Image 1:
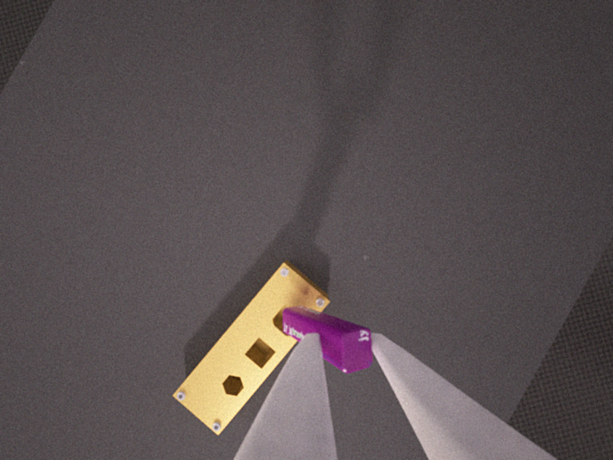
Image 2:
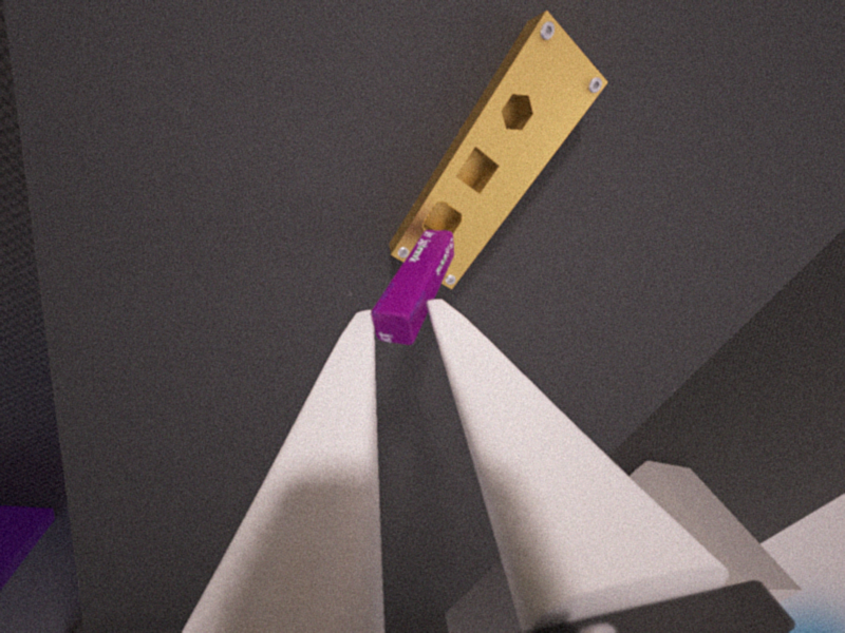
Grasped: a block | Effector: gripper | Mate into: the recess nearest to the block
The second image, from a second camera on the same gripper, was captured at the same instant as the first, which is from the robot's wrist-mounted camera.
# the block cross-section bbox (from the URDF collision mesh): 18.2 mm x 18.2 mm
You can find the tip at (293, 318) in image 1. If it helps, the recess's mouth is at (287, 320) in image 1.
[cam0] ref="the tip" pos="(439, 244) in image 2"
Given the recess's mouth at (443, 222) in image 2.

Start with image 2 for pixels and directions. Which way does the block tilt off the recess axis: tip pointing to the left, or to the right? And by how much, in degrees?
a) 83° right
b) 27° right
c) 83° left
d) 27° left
b
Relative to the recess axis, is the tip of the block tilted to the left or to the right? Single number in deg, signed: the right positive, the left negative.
27
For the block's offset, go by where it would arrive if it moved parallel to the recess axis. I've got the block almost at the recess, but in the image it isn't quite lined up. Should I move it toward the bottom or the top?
top
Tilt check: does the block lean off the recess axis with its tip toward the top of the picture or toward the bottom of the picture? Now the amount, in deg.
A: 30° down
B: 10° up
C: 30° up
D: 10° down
B
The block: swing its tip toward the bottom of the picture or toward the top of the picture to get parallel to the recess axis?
Down
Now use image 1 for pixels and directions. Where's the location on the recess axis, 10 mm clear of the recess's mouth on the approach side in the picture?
(286, 325)
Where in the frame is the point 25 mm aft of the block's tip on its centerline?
(309, 326)
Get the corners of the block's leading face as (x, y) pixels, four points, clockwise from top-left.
(283, 308), (303, 306), (304, 328), (283, 332)
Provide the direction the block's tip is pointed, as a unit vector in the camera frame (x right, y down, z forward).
[-0.45, 0.14, 0.88]
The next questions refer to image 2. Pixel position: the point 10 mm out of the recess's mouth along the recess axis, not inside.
(446, 226)
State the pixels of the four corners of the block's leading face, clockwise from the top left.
(424, 230), (452, 231), (453, 257), (427, 255)
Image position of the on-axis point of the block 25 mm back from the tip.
(426, 267)
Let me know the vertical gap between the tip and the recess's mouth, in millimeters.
16
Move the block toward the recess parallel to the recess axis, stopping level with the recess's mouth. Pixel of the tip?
(434, 235)
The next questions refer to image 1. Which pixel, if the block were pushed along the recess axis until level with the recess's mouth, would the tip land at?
(295, 311)
